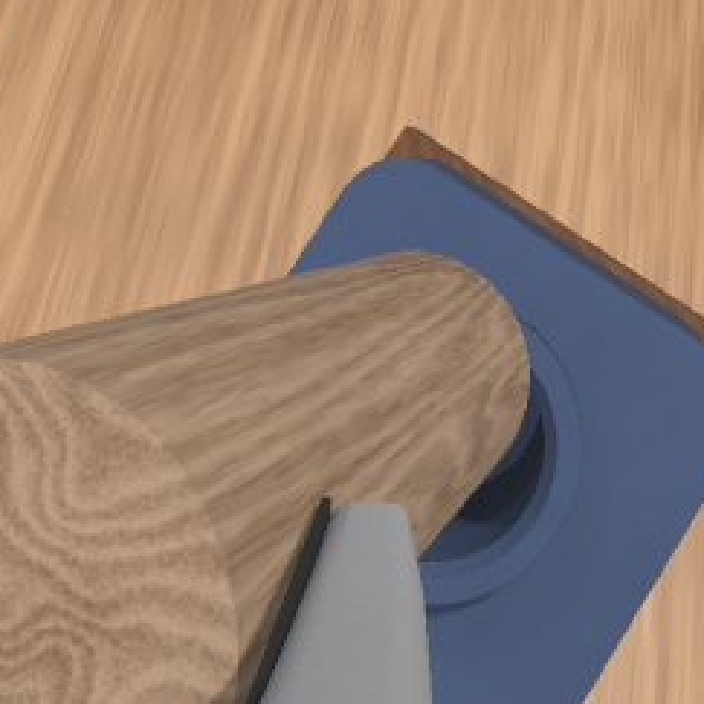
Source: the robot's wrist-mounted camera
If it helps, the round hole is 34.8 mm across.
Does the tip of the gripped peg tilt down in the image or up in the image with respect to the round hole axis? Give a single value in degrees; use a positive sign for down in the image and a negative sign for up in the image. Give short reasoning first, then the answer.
Tip at (410, 374)
50 mm back along its center line: (288, 449)
If it were straight, that would be at (365, 455)
The difference has a component of 4.2 px up in the image
At about 11.49 px/mm, that's 4.2 / 11.49 = 0.4 mm
Its back end leans asin(0.4 / 50) = 0° that way
Answer: 0
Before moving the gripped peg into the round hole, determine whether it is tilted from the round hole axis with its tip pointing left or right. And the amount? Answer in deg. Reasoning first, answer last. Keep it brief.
Tip at (410, 374)
50 mm back along its center line: (288, 449)
If it were straight, that would be at (365, 455)
The difference has a component of 78.5 px left
At about 11.05 px/mm, that's 78.5 / 11.05 = 7.1 mm
Its back end leans asin(7.1 / 50) = 8° that way, so its tip points right
Answer: 8° right
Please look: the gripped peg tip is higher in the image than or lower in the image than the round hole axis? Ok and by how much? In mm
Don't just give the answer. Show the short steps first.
Tip at (410, 374), round hole at (432, 447)
Gap along the axis ≈ 47.1 mm
Pushed straight in, it lands at (434, 330)
Its miss has a component of 117.1 px up in the image
Scale that way ≈ 6.64 px/mm
Offset = 117.1 / 6.64 = 17.6 mm
Answer: 17.6 mm higher
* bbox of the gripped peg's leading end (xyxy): [293, 251, 529, 501]
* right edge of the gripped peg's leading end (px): (529, 376)
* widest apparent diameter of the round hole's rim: 233 px
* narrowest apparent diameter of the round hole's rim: 222 px
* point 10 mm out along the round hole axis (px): (428, 460)
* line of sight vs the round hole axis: 11°
